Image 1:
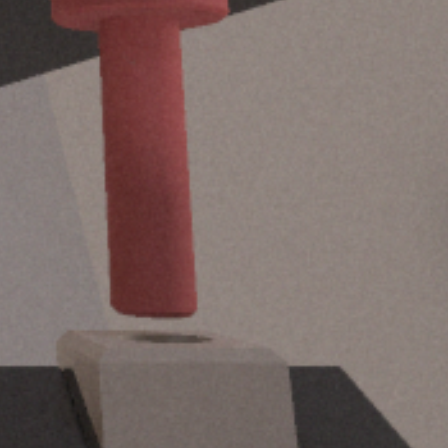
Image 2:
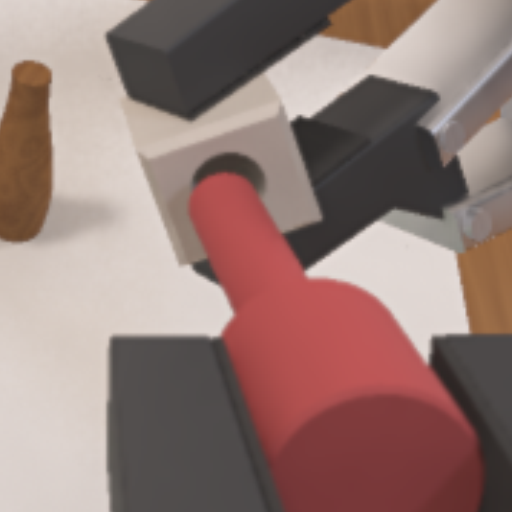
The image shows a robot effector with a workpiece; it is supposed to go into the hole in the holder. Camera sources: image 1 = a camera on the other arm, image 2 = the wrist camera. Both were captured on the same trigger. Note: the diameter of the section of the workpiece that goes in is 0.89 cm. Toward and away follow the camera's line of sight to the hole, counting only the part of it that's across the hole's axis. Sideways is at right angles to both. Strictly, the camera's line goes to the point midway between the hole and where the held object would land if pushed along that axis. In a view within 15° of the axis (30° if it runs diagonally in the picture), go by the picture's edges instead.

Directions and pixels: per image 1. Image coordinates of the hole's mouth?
(164, 338)

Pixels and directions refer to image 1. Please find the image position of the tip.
(153, 313)

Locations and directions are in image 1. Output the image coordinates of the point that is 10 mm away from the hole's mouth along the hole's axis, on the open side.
(156, 238)

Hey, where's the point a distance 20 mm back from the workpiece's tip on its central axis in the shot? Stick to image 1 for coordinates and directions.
(143, 123)

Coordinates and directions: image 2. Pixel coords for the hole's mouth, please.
(228, 186)

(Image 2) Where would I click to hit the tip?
(221, 203)

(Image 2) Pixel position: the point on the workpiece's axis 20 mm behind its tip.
(270, 296)

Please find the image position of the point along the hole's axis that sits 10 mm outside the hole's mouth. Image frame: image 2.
(248, 230)

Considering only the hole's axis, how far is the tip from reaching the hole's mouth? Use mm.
2.3 mm

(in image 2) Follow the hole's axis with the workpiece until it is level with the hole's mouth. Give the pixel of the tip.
(217, 193)

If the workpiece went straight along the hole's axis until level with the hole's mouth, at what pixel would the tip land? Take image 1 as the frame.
(155, 336)

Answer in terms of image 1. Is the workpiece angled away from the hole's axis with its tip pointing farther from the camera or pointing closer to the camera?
farther

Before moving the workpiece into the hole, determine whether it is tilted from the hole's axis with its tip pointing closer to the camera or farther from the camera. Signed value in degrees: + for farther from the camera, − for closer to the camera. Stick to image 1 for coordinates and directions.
2

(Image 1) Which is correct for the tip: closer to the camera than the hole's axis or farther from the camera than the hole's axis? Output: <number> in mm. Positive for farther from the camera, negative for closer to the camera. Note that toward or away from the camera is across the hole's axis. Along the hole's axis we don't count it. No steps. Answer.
1.4

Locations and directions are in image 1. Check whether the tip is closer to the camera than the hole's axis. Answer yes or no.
no

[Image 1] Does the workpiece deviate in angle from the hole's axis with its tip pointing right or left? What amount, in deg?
2° left

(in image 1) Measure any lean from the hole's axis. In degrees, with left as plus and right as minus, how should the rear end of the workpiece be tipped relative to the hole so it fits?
+2°

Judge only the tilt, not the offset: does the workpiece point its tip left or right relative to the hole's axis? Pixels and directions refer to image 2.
left
